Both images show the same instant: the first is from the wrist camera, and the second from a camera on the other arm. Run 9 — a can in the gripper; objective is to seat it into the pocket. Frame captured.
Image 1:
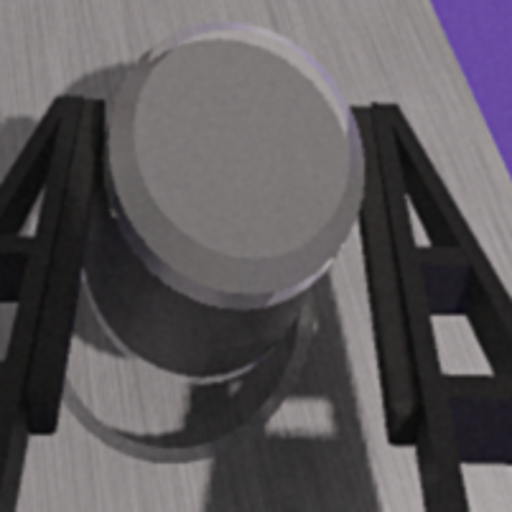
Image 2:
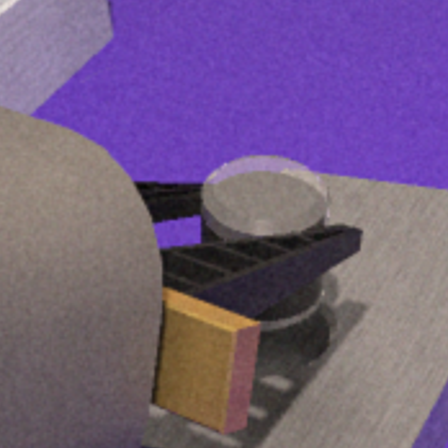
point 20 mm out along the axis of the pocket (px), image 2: (249, 248)
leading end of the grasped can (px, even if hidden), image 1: (189, 252)
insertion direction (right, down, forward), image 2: [0.04, 0.82, 0.57]
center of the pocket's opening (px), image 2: (260, 331)
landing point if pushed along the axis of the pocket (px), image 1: (191, 287)
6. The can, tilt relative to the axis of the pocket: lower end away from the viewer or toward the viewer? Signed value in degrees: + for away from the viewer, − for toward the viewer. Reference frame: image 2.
+8
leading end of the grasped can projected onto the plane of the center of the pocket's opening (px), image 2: (266, 334)
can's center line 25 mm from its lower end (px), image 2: (266, 196)
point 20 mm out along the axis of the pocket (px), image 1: (172, 208)
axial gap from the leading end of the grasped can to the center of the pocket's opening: 9 mm
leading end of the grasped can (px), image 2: (261, 295)
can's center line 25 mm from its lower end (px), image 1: (237, 145)
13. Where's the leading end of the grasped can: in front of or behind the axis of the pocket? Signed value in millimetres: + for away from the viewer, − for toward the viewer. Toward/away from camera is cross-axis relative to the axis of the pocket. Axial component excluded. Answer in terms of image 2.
-1
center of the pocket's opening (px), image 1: (176, 287)
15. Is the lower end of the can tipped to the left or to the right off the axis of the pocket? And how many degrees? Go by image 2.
left, 8°
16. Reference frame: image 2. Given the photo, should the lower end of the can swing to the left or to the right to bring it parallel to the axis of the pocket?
right
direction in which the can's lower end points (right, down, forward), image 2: [-0.12, 0.75, 0.65]
